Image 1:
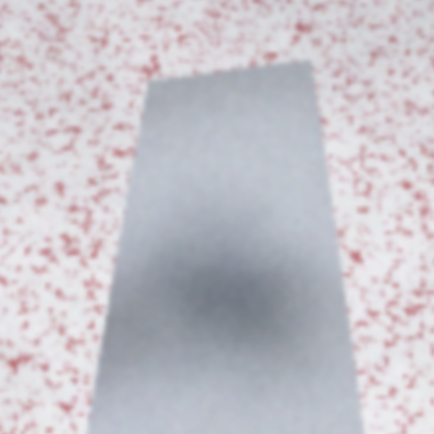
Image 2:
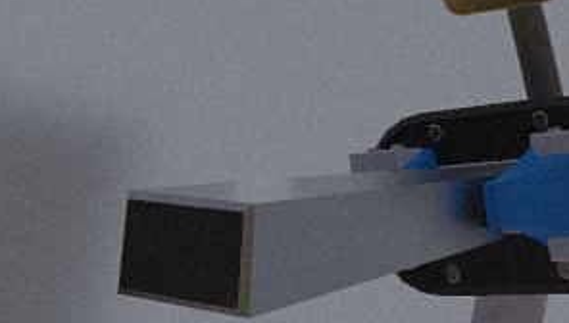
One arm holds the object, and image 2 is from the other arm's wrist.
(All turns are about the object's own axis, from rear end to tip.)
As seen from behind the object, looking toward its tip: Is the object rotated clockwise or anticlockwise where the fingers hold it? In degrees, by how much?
Anticlockwise, 8 degrees
